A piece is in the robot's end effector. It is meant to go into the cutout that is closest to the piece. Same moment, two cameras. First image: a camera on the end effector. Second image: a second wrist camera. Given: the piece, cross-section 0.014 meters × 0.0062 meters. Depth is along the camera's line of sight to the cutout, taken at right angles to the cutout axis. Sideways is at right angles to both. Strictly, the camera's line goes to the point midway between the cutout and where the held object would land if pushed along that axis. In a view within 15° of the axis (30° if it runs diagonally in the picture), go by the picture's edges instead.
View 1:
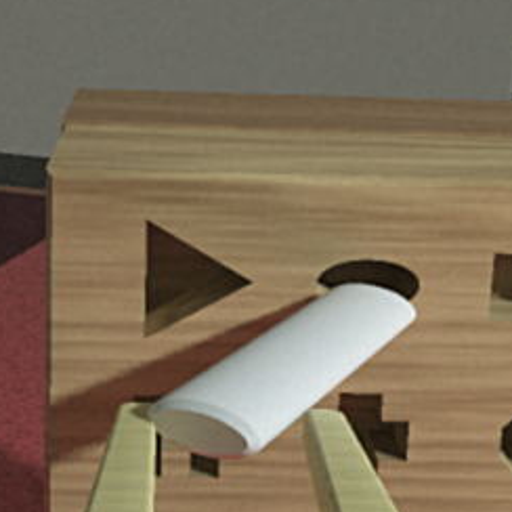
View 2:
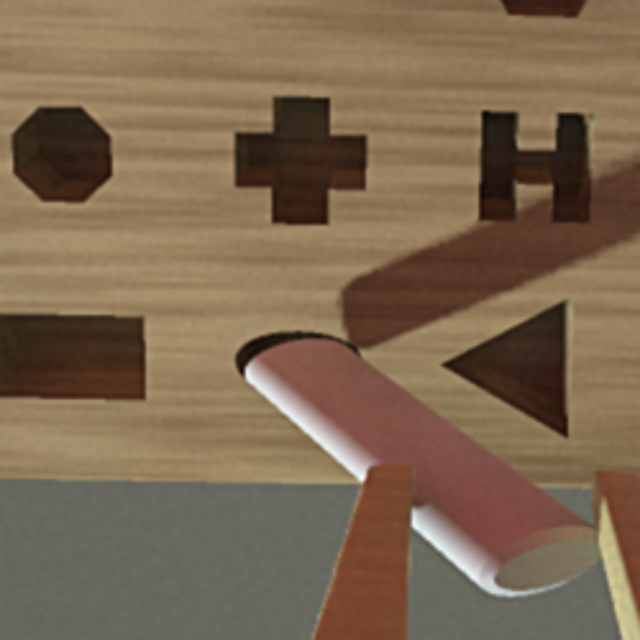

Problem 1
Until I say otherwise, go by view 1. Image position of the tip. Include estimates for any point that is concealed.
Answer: x=372, y=304
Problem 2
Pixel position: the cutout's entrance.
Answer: x=368, y=285
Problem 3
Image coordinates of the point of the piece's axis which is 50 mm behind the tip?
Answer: x=218, y=417
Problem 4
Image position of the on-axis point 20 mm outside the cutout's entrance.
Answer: x=392, y=331
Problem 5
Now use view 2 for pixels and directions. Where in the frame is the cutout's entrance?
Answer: x=299, y=361
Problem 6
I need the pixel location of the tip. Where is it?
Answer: x=296, y=361
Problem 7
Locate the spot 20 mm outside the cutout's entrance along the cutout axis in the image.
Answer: x=282, y=424
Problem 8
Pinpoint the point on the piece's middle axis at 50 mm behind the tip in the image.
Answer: x=521, y=542
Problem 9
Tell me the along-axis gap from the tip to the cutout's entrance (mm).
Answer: 4.3 mm
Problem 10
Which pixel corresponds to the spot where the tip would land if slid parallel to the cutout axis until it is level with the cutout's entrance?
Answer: x=299, y=349
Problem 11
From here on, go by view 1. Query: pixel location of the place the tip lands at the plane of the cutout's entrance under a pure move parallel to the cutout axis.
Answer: x=367, y=295
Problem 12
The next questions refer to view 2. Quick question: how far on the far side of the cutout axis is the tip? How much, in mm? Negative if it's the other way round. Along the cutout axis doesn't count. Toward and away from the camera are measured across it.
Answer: -1.6
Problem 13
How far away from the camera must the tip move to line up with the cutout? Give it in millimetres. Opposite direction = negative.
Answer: +1.6
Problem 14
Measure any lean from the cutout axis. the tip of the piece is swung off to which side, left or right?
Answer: left
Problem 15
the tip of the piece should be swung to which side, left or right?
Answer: right
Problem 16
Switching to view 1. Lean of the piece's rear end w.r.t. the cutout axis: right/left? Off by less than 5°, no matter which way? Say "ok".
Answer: left
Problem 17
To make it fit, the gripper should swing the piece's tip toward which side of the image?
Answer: Left
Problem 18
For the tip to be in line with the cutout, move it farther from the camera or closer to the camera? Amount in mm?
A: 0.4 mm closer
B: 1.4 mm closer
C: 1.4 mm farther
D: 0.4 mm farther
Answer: B
